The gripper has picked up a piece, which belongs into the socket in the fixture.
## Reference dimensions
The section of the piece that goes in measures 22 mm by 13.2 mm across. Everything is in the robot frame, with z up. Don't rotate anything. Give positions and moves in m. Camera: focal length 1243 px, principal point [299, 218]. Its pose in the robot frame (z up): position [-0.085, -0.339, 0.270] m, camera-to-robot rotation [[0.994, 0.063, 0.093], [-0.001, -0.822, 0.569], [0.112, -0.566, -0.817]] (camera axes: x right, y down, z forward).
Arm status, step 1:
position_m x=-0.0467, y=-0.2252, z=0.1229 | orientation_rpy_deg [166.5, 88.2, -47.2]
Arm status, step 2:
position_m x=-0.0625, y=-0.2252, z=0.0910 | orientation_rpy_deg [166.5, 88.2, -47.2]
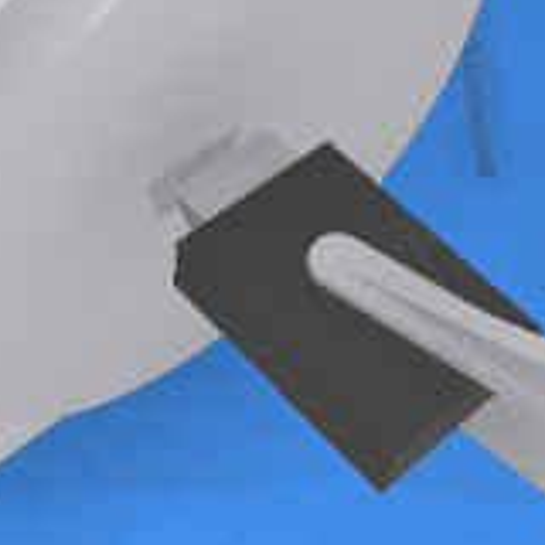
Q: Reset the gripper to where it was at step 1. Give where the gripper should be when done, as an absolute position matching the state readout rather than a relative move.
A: x=-0.0467, y=-0.2252, z=0.1229
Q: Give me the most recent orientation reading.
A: [166.5, 88.2, -47.2]
